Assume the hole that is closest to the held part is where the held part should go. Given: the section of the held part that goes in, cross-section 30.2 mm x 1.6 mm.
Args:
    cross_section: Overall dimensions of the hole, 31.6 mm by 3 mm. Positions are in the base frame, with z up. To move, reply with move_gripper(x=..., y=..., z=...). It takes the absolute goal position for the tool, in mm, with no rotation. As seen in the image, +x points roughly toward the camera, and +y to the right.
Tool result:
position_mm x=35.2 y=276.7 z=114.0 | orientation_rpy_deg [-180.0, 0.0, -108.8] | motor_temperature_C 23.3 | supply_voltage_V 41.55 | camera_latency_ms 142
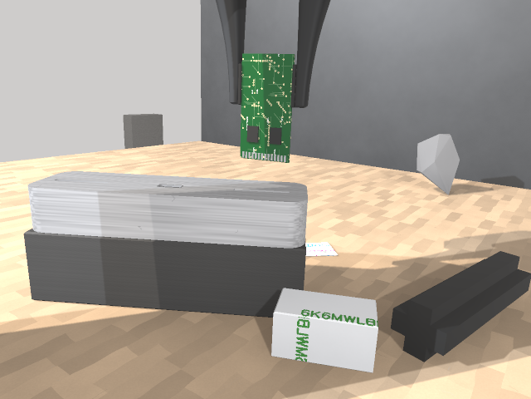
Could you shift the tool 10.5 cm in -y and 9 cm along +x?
move_gripper(x=125.2, y=171.7, z=114.0)
